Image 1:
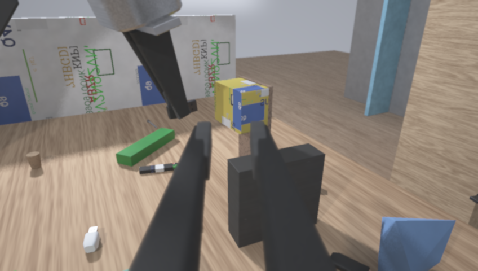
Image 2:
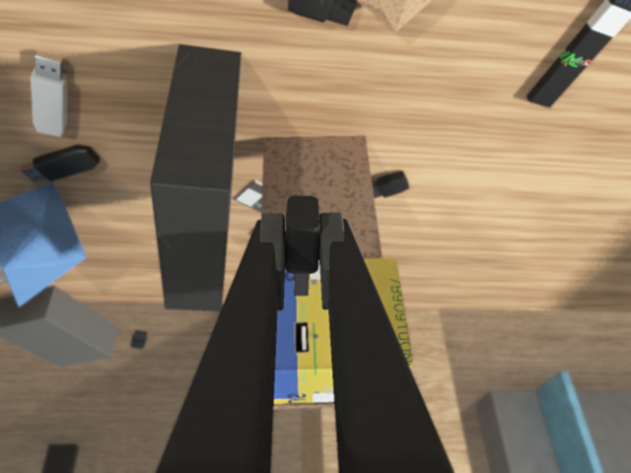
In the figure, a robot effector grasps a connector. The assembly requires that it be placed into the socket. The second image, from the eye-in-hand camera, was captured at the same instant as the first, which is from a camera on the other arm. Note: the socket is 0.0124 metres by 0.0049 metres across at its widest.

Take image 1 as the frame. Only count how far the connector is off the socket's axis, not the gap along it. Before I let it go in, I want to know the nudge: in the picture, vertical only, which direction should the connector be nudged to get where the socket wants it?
Down
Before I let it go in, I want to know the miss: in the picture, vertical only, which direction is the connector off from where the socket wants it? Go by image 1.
Up
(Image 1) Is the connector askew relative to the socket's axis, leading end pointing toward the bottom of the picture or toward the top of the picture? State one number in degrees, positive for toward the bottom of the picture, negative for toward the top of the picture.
-5
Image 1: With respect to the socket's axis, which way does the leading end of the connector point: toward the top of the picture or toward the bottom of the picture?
Up
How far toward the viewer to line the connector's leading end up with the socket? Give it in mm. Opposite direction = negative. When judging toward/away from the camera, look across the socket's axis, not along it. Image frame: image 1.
0
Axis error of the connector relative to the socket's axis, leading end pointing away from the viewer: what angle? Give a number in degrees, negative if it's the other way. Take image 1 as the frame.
-4
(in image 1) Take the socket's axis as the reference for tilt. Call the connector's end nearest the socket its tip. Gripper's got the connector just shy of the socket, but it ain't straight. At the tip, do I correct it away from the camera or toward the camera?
Away
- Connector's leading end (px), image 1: (196,104)
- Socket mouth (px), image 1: (231,99)
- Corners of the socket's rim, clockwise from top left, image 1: (230,94), (233,95), (233,105), (230,104)
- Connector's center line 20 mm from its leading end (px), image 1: (178,109)
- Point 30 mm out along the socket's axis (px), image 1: (207,104)
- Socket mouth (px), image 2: (301,337)
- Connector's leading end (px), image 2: (301,281)
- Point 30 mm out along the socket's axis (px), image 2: (301,298)
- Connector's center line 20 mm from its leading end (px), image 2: (302,237)
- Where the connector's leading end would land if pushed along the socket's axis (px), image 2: (302,340)
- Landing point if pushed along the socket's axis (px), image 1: (231,98)
